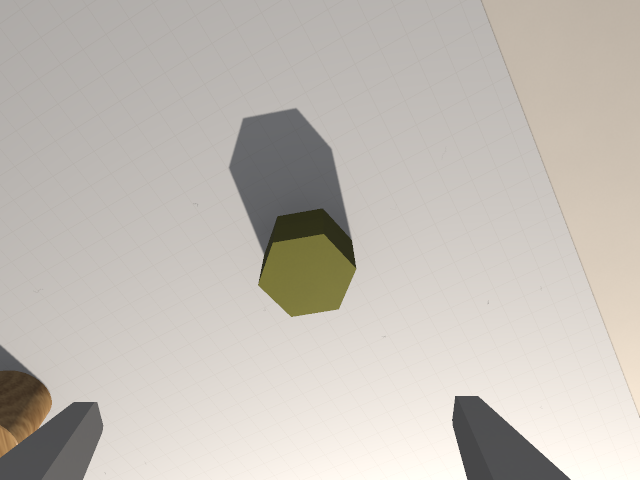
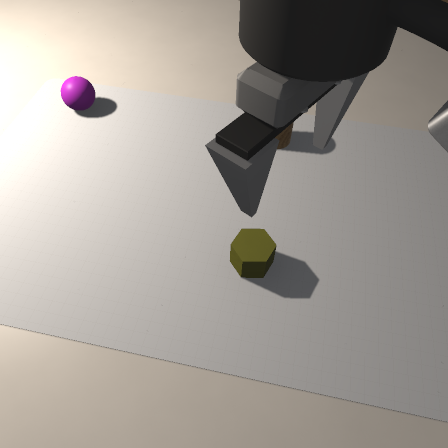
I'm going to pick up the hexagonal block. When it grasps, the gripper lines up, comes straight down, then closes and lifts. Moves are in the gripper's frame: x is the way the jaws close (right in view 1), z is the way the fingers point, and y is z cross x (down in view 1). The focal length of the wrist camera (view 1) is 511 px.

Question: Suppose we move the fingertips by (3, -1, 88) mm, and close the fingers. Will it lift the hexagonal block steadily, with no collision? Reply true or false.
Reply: false
